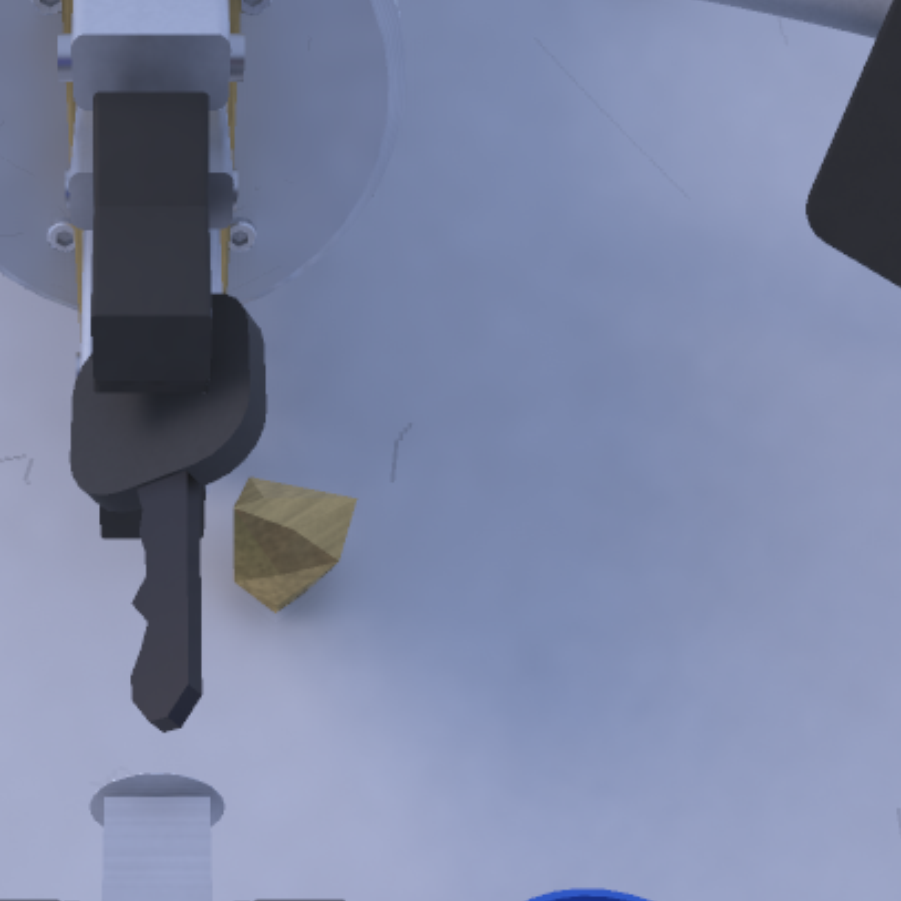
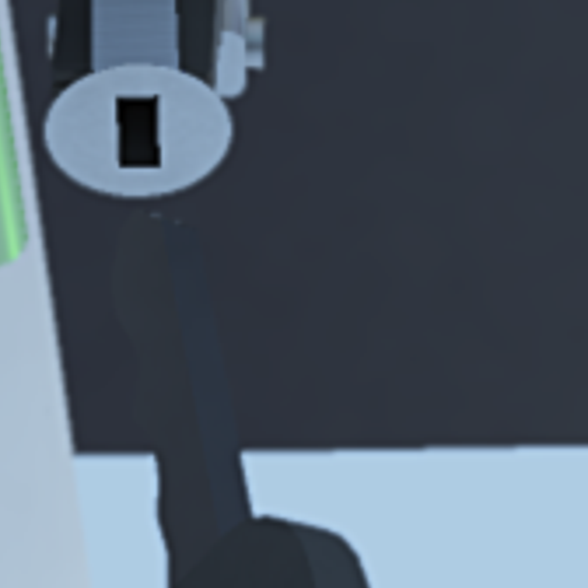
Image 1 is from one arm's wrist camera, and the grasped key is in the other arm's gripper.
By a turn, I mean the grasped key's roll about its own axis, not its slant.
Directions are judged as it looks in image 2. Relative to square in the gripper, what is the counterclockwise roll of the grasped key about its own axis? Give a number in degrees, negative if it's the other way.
-31

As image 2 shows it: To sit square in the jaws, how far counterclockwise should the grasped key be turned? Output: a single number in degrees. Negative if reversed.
+31

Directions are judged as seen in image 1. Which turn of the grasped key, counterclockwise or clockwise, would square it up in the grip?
clockwise

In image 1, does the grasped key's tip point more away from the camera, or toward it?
toward

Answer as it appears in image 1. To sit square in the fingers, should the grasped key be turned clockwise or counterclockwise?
clockwise
